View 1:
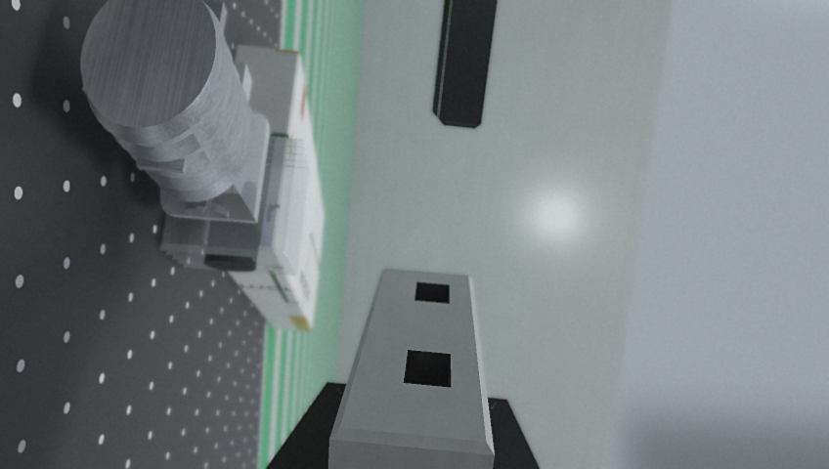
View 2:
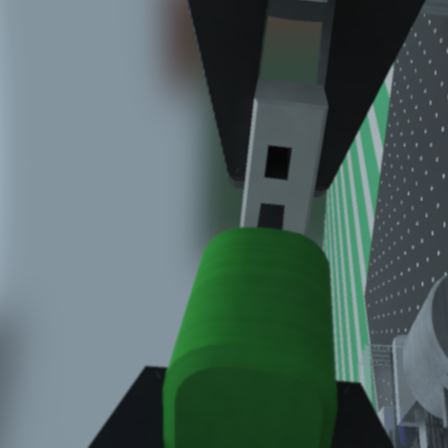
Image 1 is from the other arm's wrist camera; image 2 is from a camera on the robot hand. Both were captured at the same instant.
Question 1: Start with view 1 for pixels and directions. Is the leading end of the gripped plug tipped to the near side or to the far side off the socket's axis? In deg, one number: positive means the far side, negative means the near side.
-3
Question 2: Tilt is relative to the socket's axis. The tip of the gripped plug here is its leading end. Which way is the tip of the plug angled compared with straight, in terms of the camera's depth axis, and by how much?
Toward the camera, 3°
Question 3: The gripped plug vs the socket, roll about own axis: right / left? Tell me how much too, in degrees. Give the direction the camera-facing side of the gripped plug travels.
Right, 3°
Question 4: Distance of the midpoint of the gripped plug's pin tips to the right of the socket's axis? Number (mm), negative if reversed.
0
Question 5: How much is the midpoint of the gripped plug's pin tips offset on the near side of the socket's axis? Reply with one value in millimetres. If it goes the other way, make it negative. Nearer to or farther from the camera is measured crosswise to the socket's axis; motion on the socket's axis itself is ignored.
0
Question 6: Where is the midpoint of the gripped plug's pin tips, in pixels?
(450, 120)
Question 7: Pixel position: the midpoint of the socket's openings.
(430, 324)
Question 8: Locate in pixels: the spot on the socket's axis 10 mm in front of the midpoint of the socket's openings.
(437, 252)
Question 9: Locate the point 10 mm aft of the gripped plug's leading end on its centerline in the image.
(461, 31)
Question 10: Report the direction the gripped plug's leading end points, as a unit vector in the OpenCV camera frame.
[-0.11, 0.97, 0.24]
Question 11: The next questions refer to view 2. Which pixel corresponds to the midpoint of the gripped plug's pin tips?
(266, 273)
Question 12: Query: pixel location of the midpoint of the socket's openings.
(271, 210)
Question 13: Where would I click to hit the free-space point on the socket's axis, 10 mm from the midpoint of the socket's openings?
(270, 230)
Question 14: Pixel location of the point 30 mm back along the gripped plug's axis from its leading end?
(252, 398)
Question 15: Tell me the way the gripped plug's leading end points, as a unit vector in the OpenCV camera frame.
[0.10, -0.46, 0.88]
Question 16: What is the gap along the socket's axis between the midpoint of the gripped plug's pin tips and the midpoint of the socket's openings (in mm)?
26 mm
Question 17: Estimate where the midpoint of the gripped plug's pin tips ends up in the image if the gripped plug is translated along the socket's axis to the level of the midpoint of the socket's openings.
(270, 211)
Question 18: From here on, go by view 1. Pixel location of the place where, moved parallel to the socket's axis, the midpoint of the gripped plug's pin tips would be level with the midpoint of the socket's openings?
(431, 323)
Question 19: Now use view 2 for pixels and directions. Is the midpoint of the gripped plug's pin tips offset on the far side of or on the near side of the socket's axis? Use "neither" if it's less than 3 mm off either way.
neither
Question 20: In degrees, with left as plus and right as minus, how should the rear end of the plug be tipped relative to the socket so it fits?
-2°
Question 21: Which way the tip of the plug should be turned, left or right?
It should be turned to the left.
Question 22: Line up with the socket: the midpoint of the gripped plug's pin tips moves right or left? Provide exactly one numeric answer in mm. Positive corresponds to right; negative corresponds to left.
0
